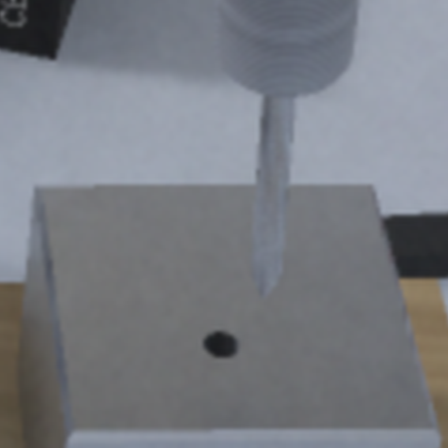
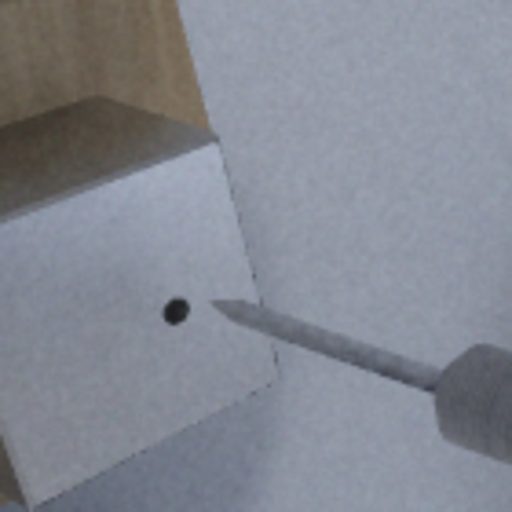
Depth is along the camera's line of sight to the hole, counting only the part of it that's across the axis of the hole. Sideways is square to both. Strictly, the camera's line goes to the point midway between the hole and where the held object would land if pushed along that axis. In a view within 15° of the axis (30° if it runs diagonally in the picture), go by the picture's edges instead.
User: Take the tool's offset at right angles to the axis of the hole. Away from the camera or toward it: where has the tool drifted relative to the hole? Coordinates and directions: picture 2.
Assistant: Toward it
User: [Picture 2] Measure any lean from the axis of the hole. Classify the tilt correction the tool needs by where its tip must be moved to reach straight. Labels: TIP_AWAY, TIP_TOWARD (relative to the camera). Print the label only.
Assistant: TIP_AWAY
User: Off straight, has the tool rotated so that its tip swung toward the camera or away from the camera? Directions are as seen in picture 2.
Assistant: Toward the camera
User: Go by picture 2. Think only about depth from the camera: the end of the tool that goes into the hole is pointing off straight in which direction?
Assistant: Toward the camera
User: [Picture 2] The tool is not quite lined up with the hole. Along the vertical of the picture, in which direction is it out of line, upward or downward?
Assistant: Upward
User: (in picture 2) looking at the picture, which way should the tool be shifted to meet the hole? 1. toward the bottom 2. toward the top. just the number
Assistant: 1
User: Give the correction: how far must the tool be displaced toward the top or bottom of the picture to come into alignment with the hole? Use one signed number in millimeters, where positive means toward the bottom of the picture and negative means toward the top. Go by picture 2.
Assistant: +2.3 mm
